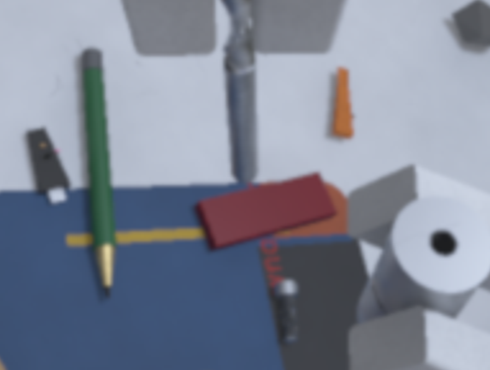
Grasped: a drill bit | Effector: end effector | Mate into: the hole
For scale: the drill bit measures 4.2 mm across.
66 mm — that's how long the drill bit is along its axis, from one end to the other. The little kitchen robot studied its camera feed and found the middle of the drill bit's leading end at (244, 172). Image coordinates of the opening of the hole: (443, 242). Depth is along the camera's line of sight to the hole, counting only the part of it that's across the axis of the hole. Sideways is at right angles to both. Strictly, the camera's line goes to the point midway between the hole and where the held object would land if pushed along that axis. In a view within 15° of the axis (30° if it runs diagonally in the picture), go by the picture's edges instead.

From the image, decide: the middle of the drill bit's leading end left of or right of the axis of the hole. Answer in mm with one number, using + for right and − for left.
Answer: -31.8

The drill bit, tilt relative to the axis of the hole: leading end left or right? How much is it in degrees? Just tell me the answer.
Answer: Right, 5 degrees

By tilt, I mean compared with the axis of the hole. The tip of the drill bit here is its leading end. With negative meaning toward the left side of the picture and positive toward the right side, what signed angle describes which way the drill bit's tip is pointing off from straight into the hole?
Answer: +5°
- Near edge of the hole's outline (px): (439, 255)
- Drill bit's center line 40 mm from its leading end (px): (236, 8)
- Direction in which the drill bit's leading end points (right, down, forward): [0.05, 0.60, 0.80]
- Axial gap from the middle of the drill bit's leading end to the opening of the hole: 7.9 mm
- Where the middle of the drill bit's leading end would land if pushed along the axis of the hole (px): (241, 194)
